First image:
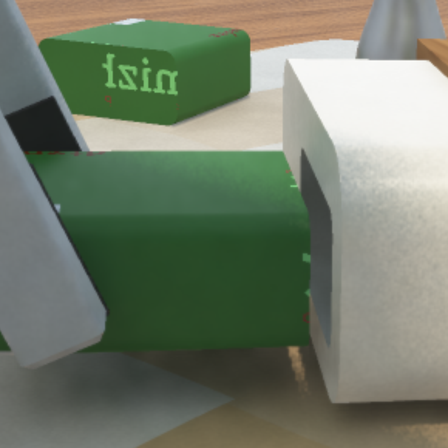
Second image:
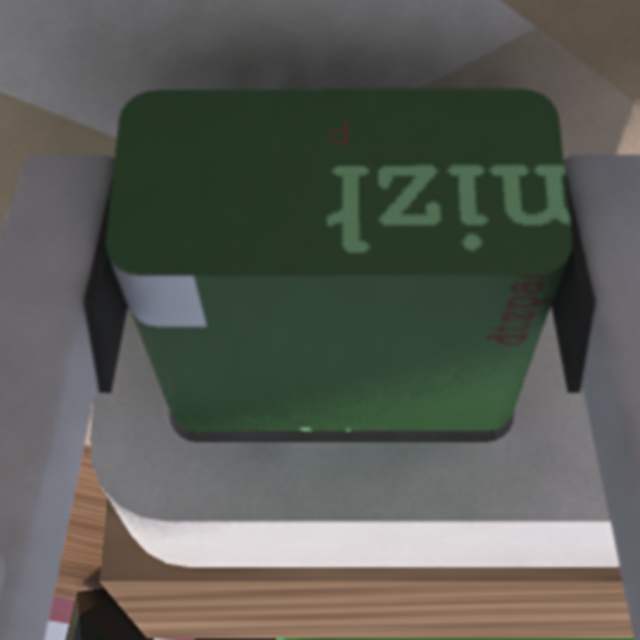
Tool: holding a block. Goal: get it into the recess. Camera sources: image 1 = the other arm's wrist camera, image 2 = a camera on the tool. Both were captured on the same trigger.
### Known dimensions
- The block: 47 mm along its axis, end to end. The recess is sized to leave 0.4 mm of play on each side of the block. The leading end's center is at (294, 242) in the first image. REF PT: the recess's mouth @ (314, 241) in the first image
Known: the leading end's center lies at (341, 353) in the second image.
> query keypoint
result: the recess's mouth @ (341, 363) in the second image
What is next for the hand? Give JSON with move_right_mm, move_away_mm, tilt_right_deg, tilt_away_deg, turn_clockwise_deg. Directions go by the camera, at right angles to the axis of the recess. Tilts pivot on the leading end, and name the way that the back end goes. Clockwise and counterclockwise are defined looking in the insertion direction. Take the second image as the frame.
{"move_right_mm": 0.0, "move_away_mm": -0.1, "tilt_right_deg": 0, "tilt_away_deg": 0, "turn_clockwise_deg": 0}
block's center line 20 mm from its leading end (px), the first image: (166, 244)
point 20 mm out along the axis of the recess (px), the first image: (187, 243)
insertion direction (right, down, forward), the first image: [0.98, -0.04, 0.18]
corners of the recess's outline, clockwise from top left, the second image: (177, 288), (506, 288), (516, 442), (166, 442)
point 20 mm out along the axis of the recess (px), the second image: (341, 303)
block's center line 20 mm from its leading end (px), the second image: (340, 291)
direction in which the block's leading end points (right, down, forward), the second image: [0.01, 0.48, 0.88]
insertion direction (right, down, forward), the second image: [0.00, 0.48, 0.88]
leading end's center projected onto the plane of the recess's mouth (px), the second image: (341, 362)
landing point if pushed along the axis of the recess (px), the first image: (314, 242)
